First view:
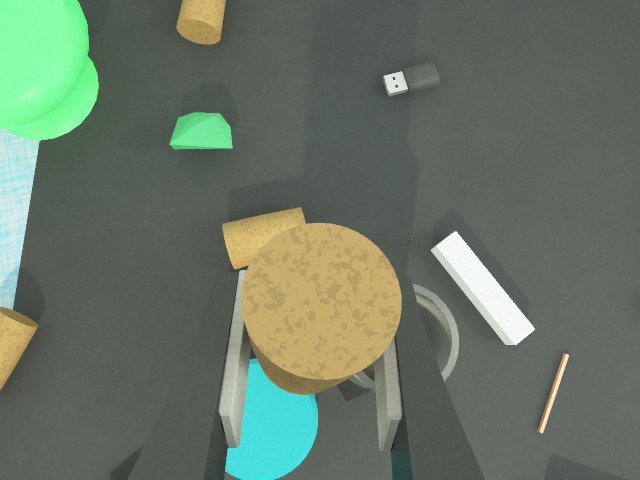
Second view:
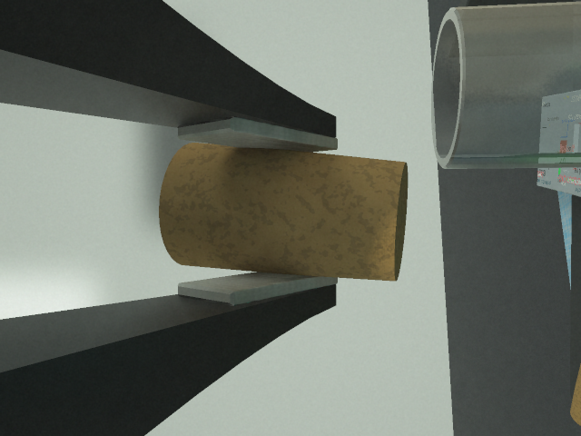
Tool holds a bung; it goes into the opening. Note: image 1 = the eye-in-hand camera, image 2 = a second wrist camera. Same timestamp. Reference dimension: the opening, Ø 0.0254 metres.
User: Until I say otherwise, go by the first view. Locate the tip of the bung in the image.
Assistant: [303, 346]
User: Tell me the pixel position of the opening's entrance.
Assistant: [401, 339]
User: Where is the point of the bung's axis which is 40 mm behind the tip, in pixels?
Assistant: [320, 302]
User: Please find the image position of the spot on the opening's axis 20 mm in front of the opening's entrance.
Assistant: [417, 339]
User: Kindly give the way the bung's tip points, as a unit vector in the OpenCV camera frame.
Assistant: [-0.10, 0.38, 0.92]
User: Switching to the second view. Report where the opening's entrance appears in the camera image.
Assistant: [444, 91]
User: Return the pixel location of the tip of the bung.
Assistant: [401, 221]
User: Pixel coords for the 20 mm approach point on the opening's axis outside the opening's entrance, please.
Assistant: [338, 94]
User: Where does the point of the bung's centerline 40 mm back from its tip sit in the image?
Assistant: [208, 205]
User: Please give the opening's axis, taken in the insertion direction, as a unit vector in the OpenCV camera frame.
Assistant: [0.99, 0.00, -0.11]
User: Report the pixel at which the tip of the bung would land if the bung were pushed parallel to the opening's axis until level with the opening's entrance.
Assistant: [446, 221]
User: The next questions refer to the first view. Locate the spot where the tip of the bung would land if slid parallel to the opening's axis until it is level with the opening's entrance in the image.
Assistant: [304, 346]
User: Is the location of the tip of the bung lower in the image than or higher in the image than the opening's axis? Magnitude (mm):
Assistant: lower, 1.7 mm
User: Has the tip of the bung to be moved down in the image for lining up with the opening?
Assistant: no
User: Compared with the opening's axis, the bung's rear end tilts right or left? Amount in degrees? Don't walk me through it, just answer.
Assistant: right, 5°
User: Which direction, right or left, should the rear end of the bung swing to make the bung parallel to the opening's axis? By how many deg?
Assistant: left, 5°
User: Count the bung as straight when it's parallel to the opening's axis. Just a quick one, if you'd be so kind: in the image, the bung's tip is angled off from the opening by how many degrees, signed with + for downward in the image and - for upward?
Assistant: +11°
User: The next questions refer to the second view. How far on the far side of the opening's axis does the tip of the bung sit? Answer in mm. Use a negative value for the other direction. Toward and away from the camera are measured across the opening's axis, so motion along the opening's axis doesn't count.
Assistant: -5.0
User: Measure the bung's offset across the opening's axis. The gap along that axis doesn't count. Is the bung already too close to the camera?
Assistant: Yes
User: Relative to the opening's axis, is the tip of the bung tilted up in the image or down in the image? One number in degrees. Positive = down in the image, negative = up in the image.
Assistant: +3
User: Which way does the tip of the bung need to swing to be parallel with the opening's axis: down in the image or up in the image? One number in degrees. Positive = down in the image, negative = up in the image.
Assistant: -3
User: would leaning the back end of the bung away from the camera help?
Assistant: no
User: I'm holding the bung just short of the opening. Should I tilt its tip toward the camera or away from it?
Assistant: Away from the camera.
